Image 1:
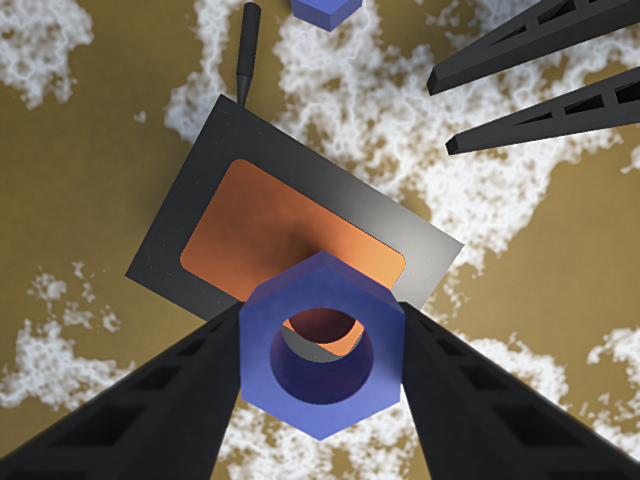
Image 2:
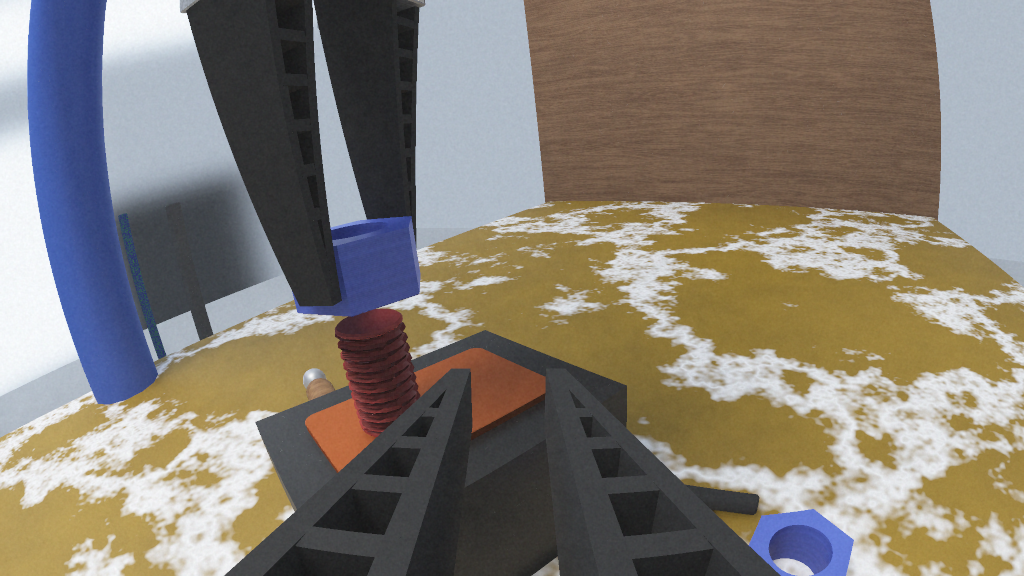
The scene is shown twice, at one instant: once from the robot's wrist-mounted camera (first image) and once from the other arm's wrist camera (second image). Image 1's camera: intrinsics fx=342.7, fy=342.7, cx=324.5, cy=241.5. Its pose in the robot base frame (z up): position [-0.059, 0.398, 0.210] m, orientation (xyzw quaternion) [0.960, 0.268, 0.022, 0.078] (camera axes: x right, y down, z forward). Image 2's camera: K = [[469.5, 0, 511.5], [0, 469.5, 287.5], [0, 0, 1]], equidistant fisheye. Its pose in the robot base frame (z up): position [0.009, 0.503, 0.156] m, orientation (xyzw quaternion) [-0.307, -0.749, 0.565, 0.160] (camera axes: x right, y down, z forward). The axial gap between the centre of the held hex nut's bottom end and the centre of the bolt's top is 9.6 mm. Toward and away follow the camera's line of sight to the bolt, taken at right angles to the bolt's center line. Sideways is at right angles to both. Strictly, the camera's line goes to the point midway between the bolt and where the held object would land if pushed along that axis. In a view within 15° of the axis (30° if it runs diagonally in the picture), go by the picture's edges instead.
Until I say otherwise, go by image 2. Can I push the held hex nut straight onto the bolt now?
Yes. It's lined up and straight, so guide it straight on.
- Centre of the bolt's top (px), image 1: (322, 311)
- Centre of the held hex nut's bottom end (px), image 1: (322, 323)
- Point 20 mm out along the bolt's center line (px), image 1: (322, 338)
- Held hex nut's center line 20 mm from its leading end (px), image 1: (321, 356)
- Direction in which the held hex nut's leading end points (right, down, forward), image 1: [0.00, -0.16, 0.99]
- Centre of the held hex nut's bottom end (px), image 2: (361, 293)
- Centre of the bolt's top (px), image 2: (368, 320)
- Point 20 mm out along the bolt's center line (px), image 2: (355, 261)
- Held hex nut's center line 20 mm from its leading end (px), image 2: (350, 232)
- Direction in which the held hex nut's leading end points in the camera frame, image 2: [0.11, 0.94, 0.31]
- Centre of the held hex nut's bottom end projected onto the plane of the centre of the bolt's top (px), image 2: (367, 320)
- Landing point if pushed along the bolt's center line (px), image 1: (322, 311)
